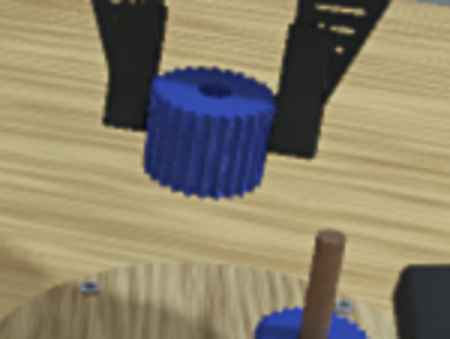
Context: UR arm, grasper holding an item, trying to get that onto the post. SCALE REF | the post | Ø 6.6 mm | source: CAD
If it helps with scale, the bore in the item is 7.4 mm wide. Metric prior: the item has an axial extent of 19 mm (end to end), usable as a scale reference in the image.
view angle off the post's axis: 61°
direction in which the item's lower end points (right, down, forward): [-0.09, 0.82, 0.57]
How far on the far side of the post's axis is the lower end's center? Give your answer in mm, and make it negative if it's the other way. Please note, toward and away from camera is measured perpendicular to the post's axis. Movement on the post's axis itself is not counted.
6.7
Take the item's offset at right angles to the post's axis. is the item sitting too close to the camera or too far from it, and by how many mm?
too far from the camera, 6.7 mm
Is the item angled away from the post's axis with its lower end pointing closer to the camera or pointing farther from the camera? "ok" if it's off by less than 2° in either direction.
ok
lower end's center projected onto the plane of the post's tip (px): (198, 203)
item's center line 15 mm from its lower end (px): (212, 108)
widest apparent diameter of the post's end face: 31 px
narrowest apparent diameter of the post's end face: 14 px
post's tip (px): (331, 236)
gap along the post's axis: 8.4 mm
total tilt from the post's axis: 3°
